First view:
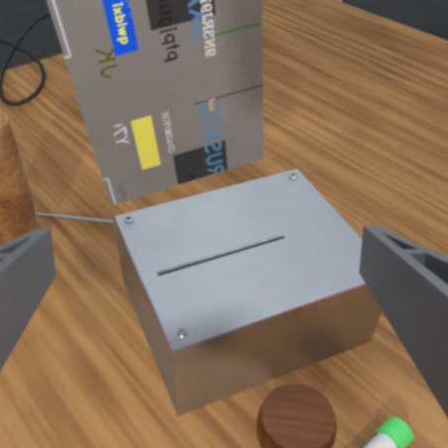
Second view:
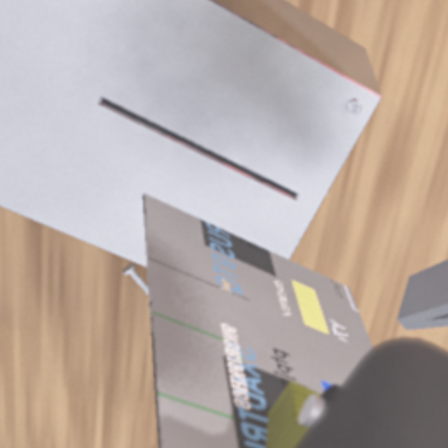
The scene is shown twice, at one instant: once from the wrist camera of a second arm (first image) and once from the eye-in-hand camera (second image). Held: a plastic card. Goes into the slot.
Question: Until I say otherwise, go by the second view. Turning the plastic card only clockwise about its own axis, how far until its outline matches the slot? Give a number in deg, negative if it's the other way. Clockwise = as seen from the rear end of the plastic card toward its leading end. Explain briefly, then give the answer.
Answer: Across its leading end, its midline runs from [149, 196] to [344, 286]
Matched to the slot, that would run from [146, 202] to [346, 281]
So it's rolled about 3° clockwise
Final answer: -3

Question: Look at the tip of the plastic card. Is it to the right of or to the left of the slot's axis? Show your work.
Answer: Leading end at [253, 244], slot at [204, 151]
Gap along the axis ≈ 40.1 mm
Pushed straight in, it lands at [252, 174]
Its miss has a component of 49.6 px right
Scale that way ≈ 3.85 px/mm
Offset = 49.6 / 3.85 = 12.9 mm
Final answer: right

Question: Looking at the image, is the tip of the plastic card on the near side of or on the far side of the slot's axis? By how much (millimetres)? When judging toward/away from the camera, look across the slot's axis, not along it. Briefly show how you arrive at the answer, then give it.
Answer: The second view: leading end at [253, 244], slot at [204, 151]
The first view: leading end at [189, 181], slot at [224, 254]
Let g be the gap along the axis, d the offset away from the second view's camera, and s the offset to the right in the second view
s ≈ 12.9 mm
In the second view it looks 18.9 mm out along the axis: 0.38 g + 0.92 d - 0.06 s = 18.9
In the first view it looks 24.0 mm out along the axis: 0.71 g + 0.48 d - 0.52 s = 24.0
Solving: g = 39.9 mm, d = 4.9 mm
Final answer: 4.9 mm to the far side

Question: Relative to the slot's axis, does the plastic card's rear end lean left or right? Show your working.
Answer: Leading end at [253, 244]
50 mm back along its center line: [285, 371]
If it were straight, that would be at [254, 368]
The difference has a component of 30.9 px right
At about 5.29 px/mm, that's 30.9 / 5.29 = 5.8 mm
Its rear end leans asin(5.8 / 50) = 7° that way, so its leading end points left
Final answer: right
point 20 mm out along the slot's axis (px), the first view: [225, 215]
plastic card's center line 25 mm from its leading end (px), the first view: [179, 118]
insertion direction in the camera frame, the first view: [-0.01, 0.73, 0.69]
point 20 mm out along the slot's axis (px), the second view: [201, 183]
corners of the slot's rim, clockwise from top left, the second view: [106, 100], [294, 193], [292, 197], [104, 105]
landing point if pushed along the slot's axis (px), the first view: [191, 264]

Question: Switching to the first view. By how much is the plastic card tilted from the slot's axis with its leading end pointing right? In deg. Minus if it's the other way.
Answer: 5

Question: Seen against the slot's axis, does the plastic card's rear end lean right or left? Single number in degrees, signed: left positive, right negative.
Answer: 5
